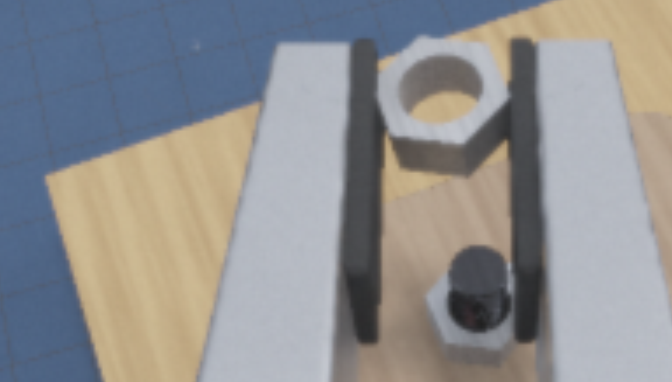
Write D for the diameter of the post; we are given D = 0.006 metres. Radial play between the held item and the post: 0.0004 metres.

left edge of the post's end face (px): (449, 270)
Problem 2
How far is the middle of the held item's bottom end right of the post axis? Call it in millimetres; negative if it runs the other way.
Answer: -2.5
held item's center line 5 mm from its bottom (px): (440, 89)
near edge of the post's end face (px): (479, 297)
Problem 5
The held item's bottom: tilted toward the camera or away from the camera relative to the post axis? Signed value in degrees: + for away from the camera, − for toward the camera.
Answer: -4
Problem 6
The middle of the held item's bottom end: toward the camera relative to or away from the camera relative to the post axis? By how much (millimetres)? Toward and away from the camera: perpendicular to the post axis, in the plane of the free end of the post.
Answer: toward, 1.6 mm
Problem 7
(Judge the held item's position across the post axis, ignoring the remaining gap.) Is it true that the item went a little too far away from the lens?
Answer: No
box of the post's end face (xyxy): [449, 243, 508, 296]
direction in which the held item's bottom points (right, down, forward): [0.11, 0.60, 0.80]
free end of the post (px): (478, 270)
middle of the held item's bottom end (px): (447, 126)
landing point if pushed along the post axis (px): (453, 285)
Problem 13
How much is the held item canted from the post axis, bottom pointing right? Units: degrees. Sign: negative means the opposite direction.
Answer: 5
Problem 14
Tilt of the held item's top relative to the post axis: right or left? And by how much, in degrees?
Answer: left, 5 degrees
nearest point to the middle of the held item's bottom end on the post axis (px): (477, 108)
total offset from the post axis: 3.0 mm
